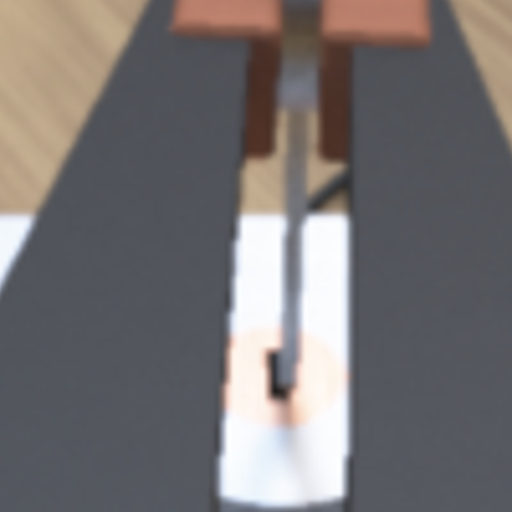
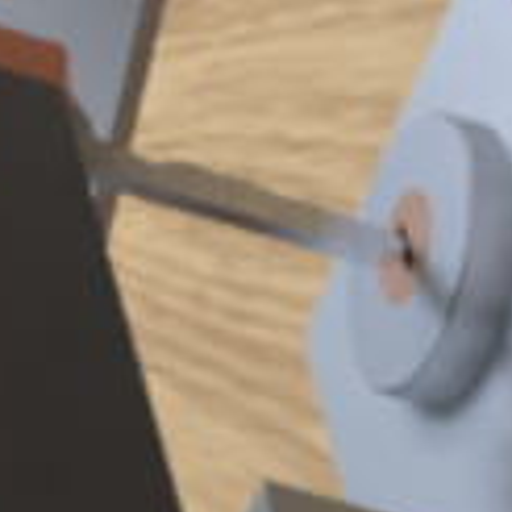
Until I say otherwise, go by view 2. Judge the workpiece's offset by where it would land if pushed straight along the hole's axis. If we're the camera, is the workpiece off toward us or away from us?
toward us
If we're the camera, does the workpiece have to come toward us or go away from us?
away from us
